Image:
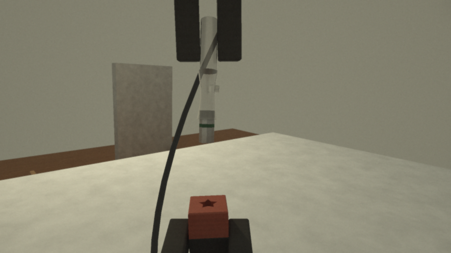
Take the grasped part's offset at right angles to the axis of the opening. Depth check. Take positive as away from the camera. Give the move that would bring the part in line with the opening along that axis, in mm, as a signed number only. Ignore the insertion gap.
-2
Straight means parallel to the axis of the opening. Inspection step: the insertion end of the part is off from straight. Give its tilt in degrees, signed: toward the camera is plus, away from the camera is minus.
8°
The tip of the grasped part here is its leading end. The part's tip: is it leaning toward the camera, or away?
toward
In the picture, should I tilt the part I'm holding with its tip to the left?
No
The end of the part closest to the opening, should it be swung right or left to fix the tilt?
It should be swung right.
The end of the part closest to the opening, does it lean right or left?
It leans left.
